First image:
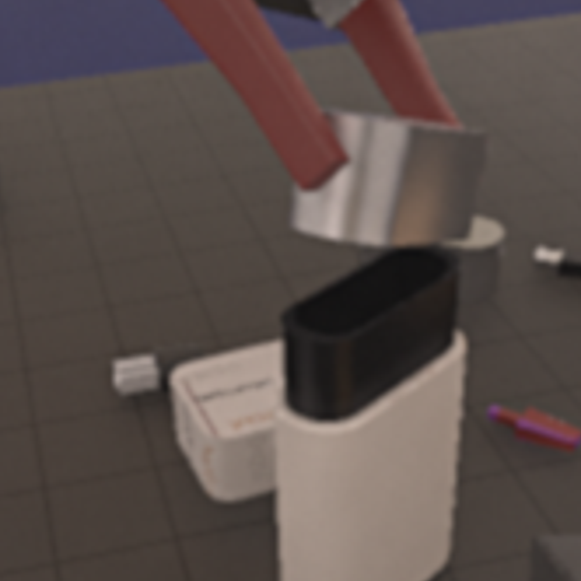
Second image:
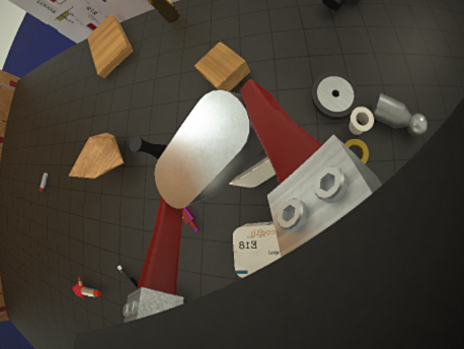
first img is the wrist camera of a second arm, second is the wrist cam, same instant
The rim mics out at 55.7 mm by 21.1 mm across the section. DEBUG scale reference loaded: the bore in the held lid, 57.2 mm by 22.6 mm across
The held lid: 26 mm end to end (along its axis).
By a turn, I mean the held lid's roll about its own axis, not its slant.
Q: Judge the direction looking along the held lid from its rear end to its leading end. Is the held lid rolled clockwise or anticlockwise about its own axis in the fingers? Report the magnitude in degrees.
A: 0.0°
